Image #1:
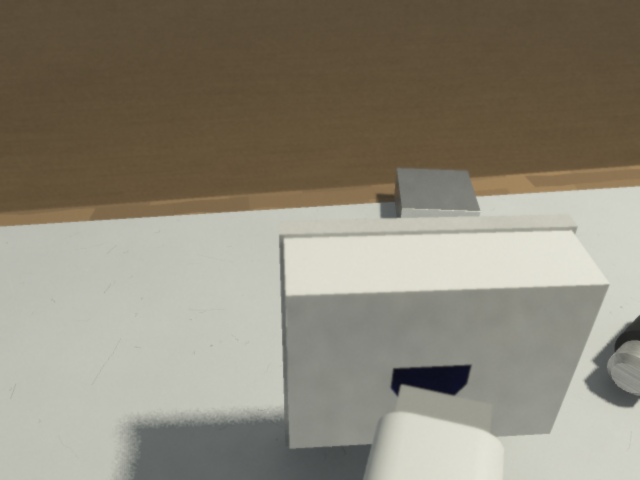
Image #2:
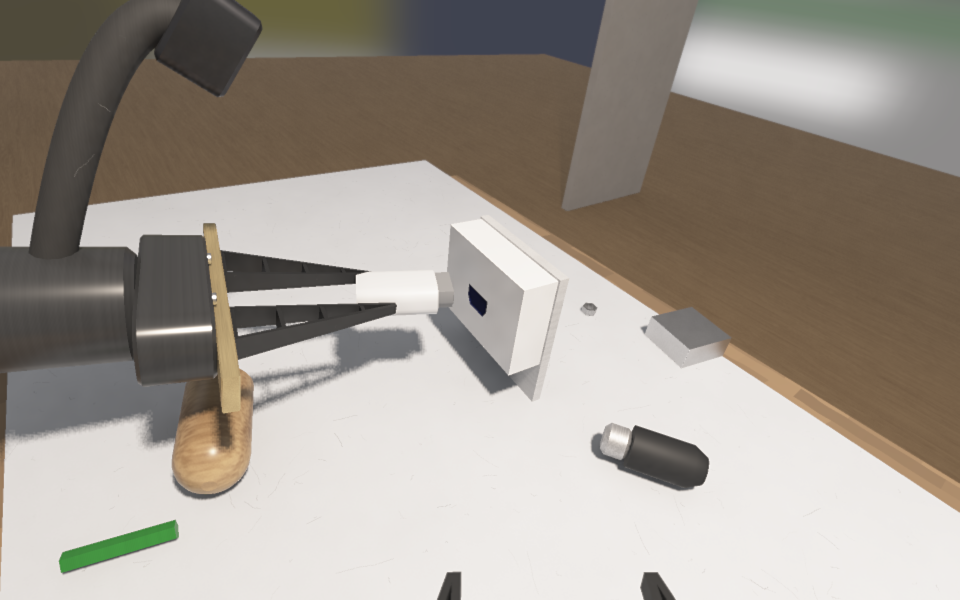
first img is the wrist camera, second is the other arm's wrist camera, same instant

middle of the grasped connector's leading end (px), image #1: (442, 410)
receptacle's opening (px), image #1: (429, 382)
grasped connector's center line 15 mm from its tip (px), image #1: (433, 472)
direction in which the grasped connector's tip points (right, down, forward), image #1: [0.26, -0.57, 0.77]
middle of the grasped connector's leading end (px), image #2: (451, 290)
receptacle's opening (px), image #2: (477, 301)
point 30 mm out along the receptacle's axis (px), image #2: (428, 314)
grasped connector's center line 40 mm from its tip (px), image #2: (373, 293)
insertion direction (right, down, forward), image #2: [0.85, -0.23, 0.48]
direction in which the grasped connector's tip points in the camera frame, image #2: [0.98, -0.04, 0.21]
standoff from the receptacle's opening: 16.1 mm
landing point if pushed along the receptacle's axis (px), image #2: (477, 284)
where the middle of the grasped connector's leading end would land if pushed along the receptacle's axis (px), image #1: (426, 354)

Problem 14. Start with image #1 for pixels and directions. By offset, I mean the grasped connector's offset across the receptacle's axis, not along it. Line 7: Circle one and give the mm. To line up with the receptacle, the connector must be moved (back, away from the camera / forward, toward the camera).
Back, away from the camera, 10.3 mm

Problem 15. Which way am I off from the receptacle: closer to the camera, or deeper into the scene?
Closer to the camera.

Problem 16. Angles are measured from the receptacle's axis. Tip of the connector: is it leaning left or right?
Right.
